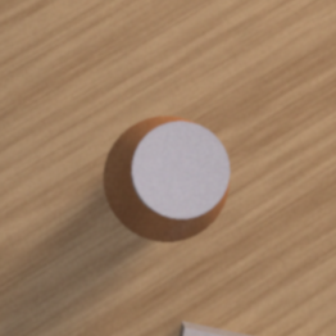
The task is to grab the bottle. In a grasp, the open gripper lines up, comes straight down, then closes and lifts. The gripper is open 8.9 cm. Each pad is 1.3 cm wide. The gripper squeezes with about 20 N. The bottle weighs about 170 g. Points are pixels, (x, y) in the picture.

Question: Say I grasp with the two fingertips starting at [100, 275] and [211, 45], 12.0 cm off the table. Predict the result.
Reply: It's held firmly, and lifts cleanly.
